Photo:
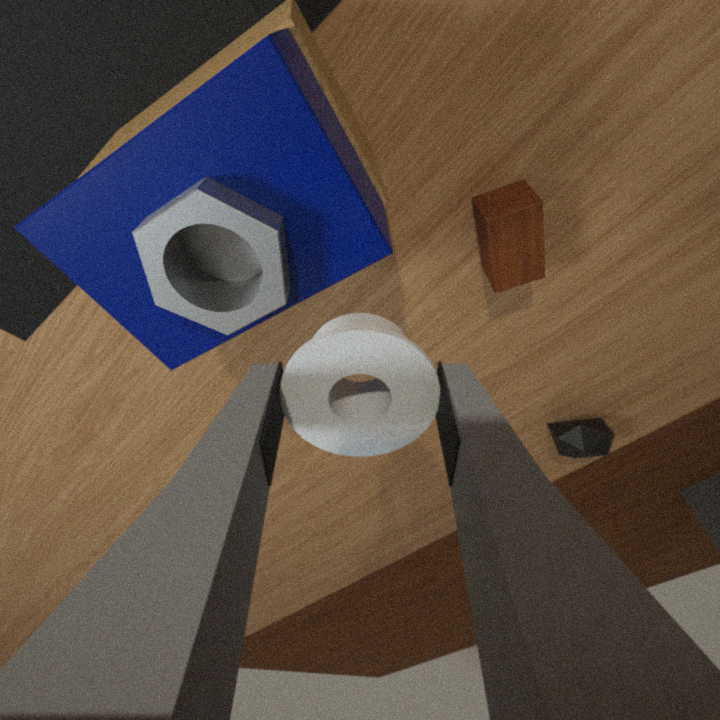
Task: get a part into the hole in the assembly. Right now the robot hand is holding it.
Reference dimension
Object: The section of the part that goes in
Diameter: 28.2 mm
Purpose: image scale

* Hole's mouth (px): [213, 270]
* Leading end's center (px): [360, 359]
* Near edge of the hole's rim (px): [217, 225]
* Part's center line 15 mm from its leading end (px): [360, 393]
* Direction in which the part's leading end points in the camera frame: [0.00, -0.55, 0.83]
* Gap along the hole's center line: 26.1 mm
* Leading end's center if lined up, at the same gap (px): [189, 319]
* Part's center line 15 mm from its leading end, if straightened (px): [361, 397]
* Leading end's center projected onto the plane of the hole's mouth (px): [357, 308]
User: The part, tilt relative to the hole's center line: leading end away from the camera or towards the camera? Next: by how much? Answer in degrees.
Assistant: Away, 4 degrees
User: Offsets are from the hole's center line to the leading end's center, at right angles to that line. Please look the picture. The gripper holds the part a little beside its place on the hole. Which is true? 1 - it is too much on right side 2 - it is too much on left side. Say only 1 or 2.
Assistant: 1
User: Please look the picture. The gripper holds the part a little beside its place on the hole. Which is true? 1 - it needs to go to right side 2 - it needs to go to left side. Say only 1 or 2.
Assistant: 2
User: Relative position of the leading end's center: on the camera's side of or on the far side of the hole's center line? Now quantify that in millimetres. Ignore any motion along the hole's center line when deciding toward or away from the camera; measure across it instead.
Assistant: Far side, 1.8 mm
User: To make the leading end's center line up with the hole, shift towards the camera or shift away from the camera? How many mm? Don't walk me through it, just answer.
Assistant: Towards, 1.8 mm
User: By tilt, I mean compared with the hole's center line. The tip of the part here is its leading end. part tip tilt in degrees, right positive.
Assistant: 3
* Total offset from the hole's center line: 44.6 mm
